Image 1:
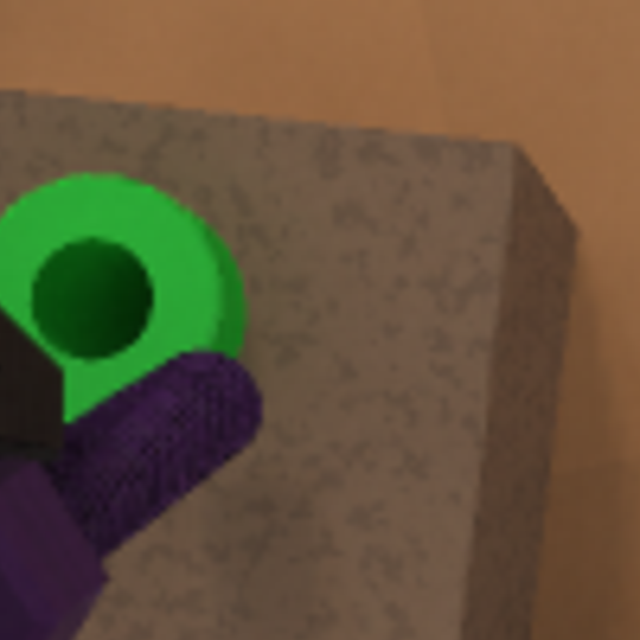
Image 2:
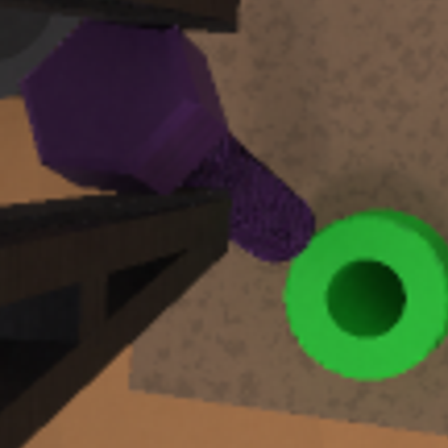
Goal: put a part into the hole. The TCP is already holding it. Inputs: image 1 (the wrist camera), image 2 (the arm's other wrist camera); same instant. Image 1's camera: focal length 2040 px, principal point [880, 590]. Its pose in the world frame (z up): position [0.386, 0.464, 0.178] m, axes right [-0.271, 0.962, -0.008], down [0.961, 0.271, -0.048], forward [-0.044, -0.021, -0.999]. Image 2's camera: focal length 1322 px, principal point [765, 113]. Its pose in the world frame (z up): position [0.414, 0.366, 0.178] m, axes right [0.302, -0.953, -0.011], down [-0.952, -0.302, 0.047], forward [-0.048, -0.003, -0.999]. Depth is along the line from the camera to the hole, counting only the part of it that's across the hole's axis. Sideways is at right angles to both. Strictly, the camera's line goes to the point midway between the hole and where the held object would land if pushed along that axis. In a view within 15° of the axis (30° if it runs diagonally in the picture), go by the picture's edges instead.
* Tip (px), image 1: [209, 402]
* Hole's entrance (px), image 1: [91, 299]
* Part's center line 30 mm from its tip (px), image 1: [24, 532]
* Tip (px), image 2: [280, 228]
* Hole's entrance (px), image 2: [366, 298]
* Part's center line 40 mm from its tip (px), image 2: [122, 103]
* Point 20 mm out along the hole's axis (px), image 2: [299, 338]
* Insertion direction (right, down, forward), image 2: [0.01, -0.05, 1.00]
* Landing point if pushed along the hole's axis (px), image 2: [285, 226]
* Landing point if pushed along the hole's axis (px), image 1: [216, 405]
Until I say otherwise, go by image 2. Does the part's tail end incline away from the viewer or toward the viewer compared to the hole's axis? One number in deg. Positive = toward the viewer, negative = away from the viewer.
12.0
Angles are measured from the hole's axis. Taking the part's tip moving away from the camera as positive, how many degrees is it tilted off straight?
12.0°
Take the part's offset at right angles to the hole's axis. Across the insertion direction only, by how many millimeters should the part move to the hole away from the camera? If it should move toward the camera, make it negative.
-4.6 mm
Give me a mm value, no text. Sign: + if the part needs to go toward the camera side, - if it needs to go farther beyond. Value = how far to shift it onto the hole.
4.6
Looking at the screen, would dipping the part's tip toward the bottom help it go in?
No
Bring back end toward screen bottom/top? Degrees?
Toward screen bottom, 18.8°
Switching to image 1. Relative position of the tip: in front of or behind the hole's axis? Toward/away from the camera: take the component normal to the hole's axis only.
In front
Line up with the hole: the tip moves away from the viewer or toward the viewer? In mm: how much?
Away, 11.4 mm
